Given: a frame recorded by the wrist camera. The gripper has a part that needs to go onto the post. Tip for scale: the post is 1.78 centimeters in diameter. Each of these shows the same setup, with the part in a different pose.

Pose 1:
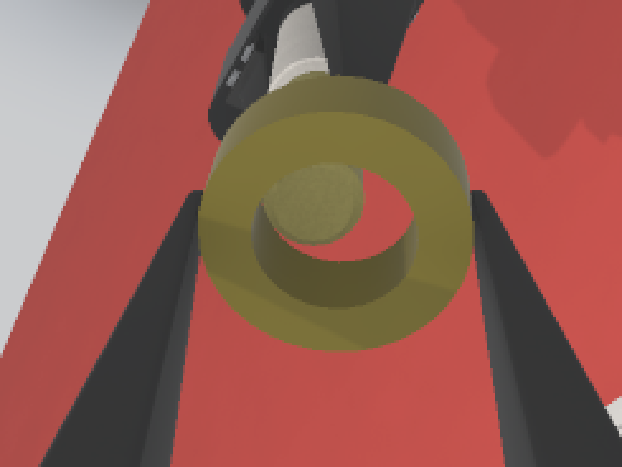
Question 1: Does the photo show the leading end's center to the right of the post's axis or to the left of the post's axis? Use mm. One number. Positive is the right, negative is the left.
4.4

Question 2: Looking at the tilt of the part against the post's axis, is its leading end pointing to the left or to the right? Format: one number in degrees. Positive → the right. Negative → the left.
3

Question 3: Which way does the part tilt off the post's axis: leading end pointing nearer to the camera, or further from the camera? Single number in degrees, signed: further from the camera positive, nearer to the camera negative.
-5

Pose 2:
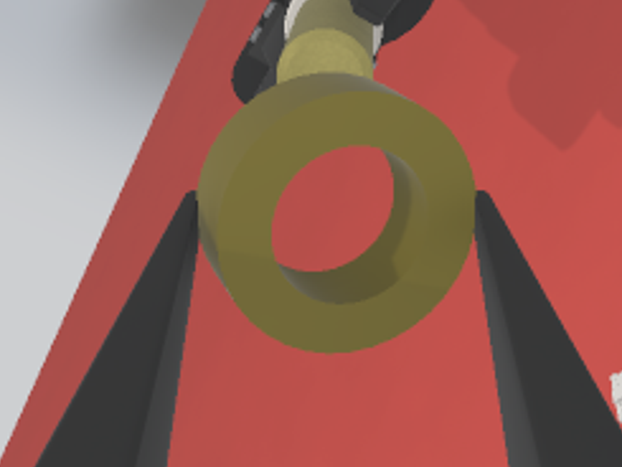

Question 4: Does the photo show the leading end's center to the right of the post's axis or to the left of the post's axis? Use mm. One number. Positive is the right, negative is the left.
0.4

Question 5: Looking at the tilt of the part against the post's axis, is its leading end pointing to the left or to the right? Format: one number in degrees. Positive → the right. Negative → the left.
-21

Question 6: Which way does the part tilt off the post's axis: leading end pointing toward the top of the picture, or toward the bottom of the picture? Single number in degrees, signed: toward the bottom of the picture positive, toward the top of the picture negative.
0

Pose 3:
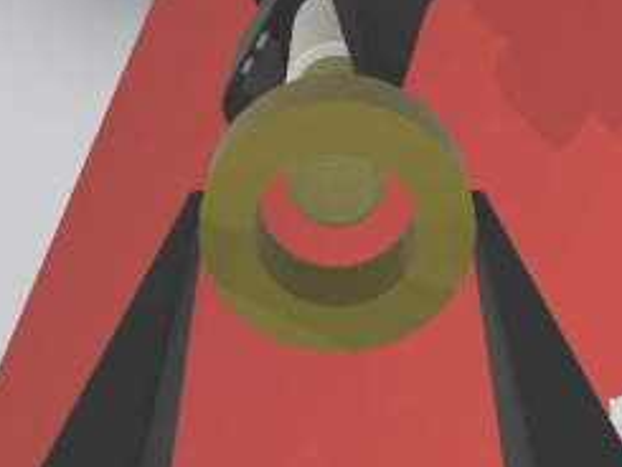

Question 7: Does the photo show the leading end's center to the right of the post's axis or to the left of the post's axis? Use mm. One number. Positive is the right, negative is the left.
0.0

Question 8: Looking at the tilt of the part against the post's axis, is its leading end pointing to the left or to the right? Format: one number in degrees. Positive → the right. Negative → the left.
0

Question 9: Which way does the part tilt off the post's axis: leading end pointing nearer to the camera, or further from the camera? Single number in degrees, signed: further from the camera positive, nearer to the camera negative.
0

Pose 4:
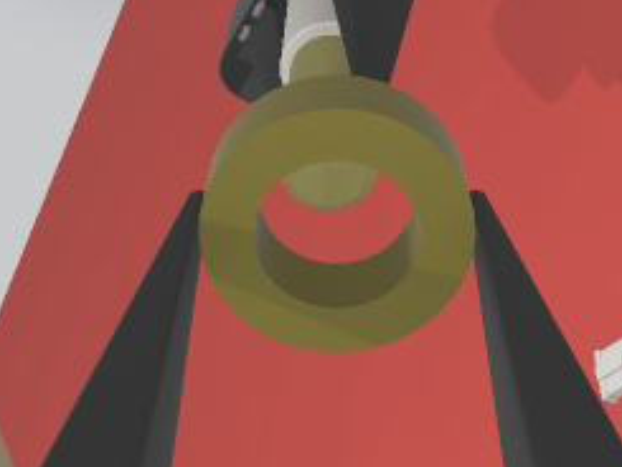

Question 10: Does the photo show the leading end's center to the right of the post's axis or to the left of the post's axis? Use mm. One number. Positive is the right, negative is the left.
1.4

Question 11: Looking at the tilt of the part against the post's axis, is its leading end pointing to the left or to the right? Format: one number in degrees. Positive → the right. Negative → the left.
0

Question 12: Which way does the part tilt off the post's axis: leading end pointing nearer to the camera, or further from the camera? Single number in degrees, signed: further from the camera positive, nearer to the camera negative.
0
